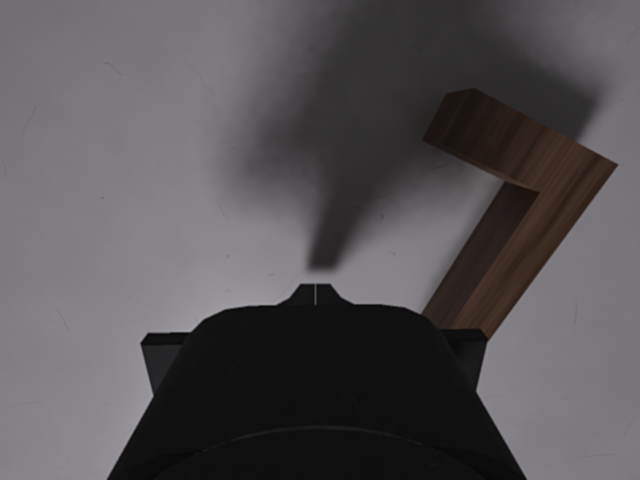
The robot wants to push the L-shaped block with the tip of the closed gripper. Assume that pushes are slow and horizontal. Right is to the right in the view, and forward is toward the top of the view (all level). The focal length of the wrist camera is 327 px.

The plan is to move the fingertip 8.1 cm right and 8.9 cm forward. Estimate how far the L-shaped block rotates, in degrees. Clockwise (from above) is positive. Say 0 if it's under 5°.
43

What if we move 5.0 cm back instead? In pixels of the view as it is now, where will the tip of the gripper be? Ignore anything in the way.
[315, 376]

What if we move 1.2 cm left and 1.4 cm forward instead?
[288, 261]
